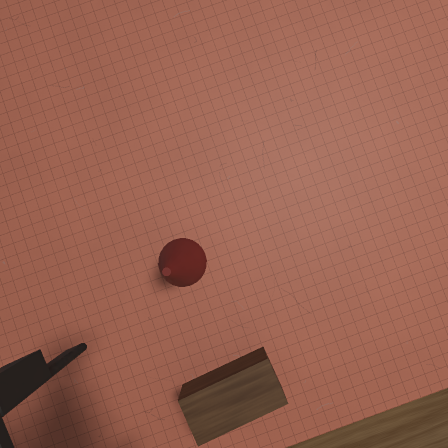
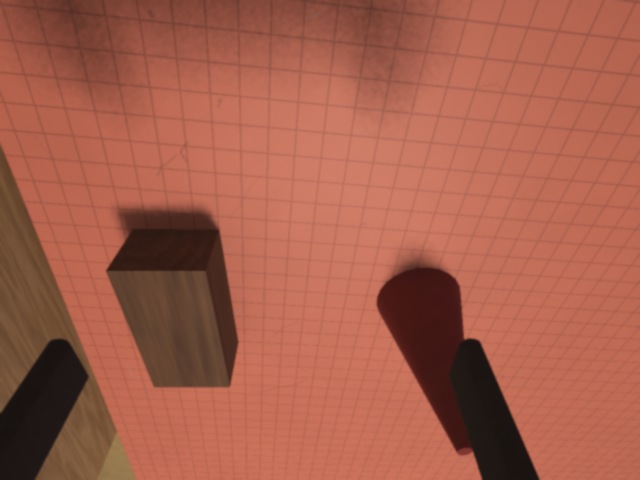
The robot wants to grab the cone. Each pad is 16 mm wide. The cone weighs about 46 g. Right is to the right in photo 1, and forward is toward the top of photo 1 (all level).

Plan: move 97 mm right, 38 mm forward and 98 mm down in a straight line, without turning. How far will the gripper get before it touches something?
About 90 mm
